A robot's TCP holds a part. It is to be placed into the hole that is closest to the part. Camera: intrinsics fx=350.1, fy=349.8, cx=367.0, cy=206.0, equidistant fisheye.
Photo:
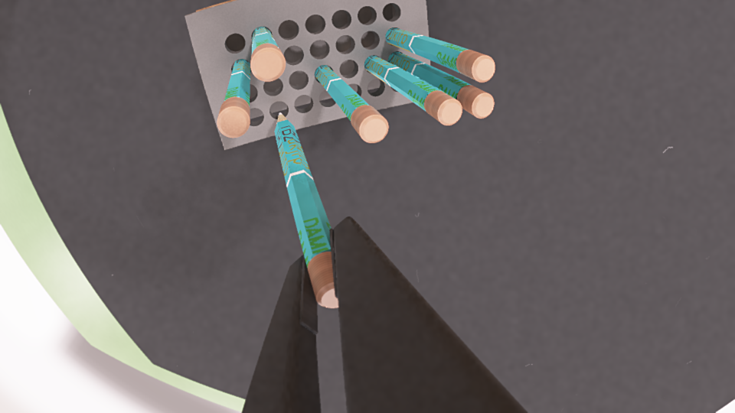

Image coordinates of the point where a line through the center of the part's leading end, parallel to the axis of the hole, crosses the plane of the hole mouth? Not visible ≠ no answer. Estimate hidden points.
[279, 112]
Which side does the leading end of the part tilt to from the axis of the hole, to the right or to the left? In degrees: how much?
0°
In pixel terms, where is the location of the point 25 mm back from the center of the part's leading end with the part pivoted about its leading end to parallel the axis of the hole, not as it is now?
[284, 130]
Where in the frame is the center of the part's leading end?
[280, 113]
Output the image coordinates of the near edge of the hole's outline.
[276, 101]
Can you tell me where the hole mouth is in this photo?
[279, 110]
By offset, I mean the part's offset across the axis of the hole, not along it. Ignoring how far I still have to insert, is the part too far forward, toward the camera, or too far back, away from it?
It's too far back.
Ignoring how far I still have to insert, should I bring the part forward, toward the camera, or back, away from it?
I should bring it forward.
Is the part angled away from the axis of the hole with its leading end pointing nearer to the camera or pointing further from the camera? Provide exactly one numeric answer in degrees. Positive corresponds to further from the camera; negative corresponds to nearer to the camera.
-2
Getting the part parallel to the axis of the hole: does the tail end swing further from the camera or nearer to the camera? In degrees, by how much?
2° nearer
